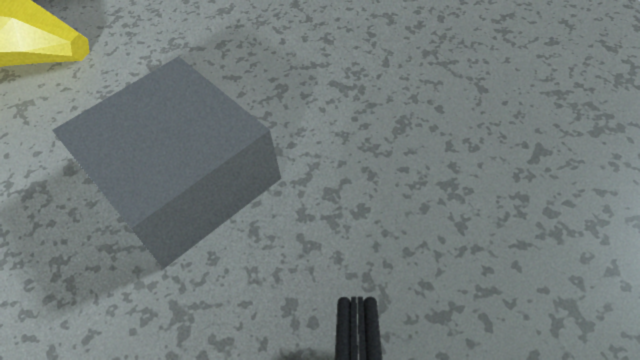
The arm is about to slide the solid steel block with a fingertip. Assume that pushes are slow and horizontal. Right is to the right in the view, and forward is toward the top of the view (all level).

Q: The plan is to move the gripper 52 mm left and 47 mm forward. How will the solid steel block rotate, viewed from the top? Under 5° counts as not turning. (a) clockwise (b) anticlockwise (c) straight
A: c

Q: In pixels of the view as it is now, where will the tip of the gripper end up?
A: (198, 180)

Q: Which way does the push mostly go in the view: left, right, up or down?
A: left
